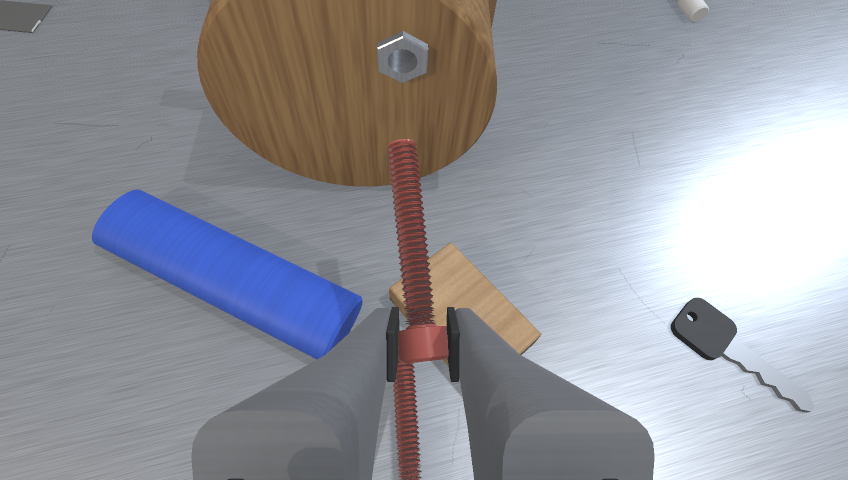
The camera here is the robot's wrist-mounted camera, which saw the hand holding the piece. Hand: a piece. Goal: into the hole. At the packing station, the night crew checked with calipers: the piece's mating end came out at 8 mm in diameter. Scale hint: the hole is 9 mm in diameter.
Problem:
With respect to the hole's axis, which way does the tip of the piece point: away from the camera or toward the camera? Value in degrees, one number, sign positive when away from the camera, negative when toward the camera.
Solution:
-15

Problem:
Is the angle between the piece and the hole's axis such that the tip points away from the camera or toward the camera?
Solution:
Toward
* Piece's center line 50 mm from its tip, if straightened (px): (398, 320)
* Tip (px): (402, 144)

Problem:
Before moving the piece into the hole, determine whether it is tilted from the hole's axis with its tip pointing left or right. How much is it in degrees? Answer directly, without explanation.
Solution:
Left, 7°

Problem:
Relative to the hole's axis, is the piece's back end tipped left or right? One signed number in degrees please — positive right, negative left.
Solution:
+7
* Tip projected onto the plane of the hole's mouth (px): (403, 61)
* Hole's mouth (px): (402, 61)
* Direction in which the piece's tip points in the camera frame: [-0.11, -0.97, 0.22]
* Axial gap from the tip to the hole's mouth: 32.7 mm
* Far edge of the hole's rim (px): (402, 73)
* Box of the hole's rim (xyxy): [387, 49, 417, 73]
